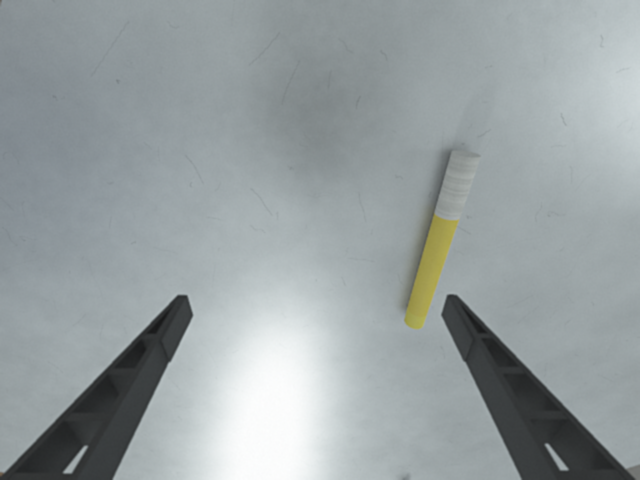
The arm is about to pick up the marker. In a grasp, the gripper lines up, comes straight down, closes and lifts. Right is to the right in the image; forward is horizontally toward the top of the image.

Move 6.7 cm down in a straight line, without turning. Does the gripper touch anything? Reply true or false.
false
